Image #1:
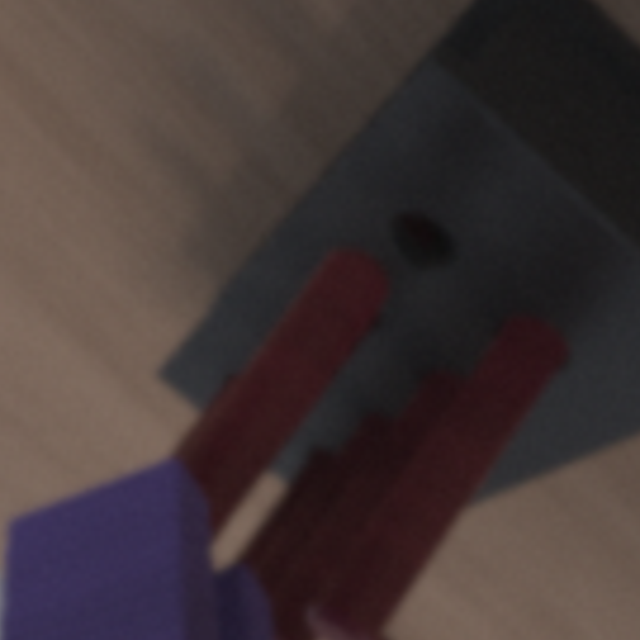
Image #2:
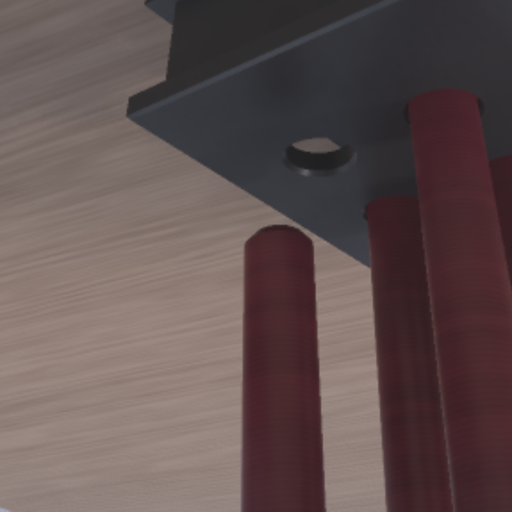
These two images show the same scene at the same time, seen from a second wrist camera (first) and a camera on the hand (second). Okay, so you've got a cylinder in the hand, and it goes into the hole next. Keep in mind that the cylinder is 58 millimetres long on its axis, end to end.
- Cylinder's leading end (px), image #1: (363, 268)
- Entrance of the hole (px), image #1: (420, 245)
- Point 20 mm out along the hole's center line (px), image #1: (323, 375)
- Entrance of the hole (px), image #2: (319, 158)
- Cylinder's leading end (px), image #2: (278, 235)
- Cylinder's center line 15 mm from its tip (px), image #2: (281, 392)
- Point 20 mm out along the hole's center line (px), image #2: (323, 346)
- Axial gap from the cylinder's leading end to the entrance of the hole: 9.0 mm
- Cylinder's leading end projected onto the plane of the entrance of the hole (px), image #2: (279, 158)
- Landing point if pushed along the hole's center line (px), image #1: (406, 210)

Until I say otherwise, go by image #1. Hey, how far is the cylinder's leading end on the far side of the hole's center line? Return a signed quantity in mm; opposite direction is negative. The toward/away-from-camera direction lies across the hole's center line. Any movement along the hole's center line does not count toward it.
-3.2

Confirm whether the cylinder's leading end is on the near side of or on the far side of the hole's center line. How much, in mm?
Near side, 3.2 mm

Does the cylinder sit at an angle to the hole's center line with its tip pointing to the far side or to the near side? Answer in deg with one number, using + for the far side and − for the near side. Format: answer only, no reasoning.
-1

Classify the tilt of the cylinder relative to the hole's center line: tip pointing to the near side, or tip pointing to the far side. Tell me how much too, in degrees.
Near side, 1 deg

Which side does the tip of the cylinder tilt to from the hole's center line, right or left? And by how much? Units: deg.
Left, 1 deg

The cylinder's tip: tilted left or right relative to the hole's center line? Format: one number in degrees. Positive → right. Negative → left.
-1
